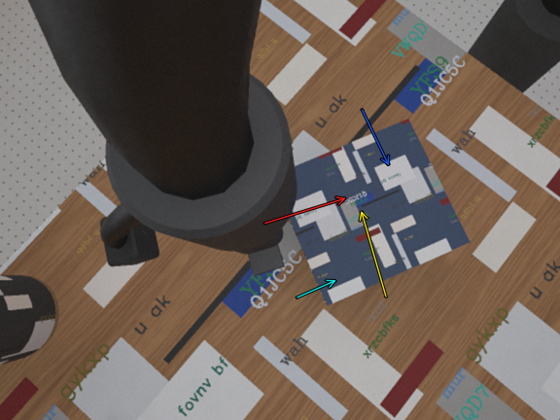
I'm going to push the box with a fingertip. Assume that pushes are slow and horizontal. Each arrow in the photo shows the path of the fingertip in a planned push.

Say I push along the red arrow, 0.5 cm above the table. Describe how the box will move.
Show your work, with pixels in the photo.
The push goes from (264, 223) to (344, 198).
In the photo, it goes mostly right.
The center of mass is at (364, 213). Projected to the push's height, it's at (361, 217).
The push's line passes above the center of mass.
Pushing right, above the center of mass, turns it clockwise.
Answer: It slides, and turns clockwise by about 15° (seen from above).
